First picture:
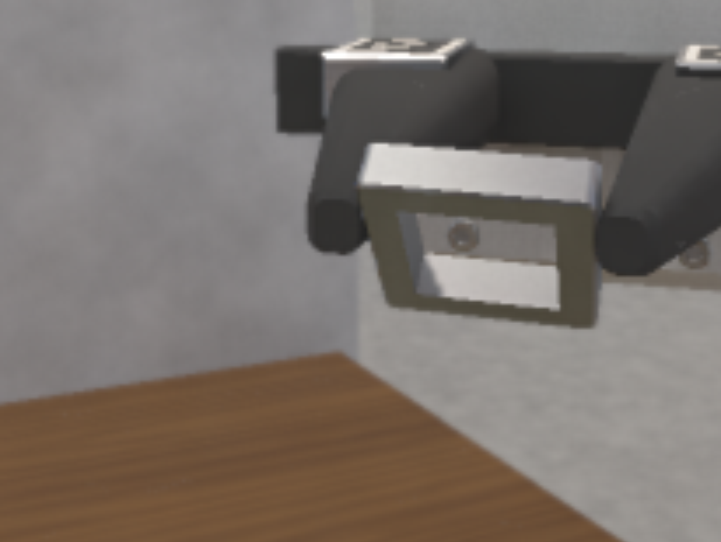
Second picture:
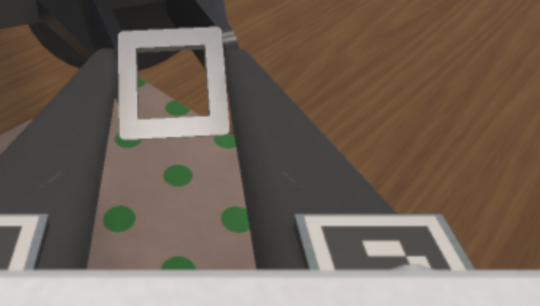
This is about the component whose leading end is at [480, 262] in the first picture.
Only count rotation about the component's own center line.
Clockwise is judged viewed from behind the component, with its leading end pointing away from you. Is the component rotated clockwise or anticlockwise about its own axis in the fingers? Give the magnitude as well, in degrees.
2.8° anticlockwise

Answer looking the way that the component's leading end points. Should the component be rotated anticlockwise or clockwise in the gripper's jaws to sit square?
clockwise

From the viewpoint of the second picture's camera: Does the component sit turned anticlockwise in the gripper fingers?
yes

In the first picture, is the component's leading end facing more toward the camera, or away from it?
toward
